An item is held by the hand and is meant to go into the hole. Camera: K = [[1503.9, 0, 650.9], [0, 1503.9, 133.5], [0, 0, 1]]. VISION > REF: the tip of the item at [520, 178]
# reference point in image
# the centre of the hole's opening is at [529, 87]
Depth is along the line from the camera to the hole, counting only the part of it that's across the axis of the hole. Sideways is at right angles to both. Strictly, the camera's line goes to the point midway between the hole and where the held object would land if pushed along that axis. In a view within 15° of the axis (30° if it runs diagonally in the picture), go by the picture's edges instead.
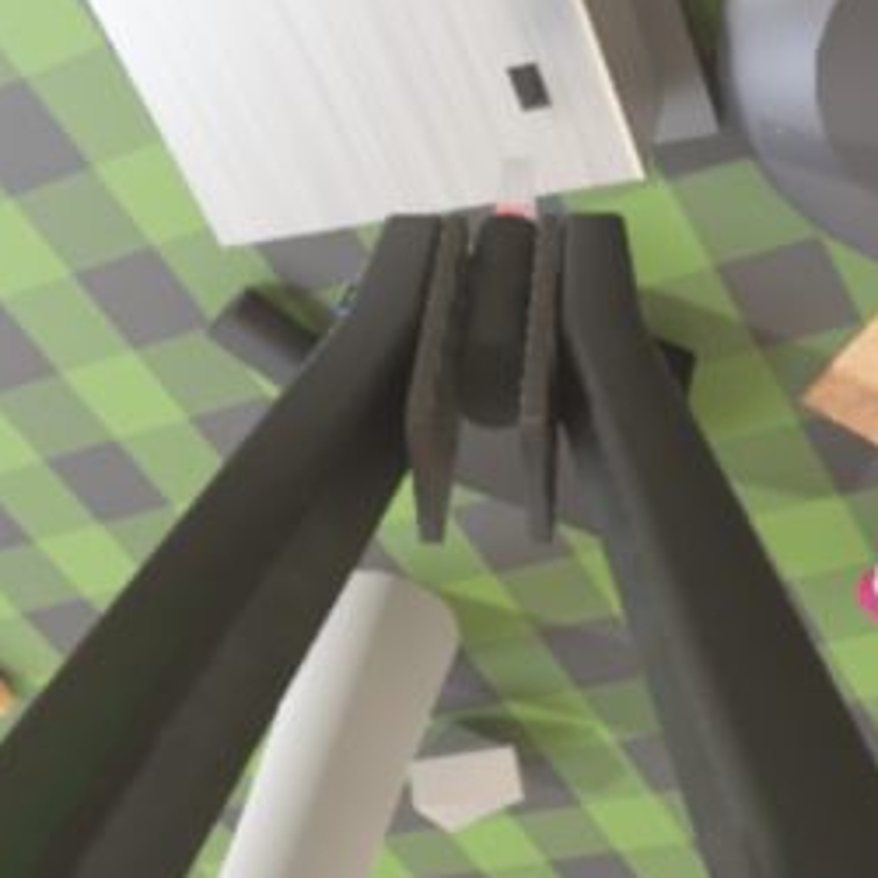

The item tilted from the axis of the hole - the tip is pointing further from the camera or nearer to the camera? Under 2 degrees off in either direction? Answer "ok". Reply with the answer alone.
further

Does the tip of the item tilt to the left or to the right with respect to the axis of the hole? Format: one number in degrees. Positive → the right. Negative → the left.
-7

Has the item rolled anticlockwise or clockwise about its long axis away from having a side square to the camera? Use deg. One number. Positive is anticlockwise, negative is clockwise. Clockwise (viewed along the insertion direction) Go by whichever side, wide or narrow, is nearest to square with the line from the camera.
9

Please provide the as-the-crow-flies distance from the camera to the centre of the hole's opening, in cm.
19.7 cm

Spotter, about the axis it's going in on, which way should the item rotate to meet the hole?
Counterclockwise

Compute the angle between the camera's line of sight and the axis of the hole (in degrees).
34 degrees

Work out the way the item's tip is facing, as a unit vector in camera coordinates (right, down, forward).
[-0.01, -0.51, 0.86]

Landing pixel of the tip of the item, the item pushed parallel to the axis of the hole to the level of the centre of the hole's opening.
[535, 136]

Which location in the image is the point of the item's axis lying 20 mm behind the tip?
[508, 269]

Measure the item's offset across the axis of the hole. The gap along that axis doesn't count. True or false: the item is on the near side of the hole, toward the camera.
False
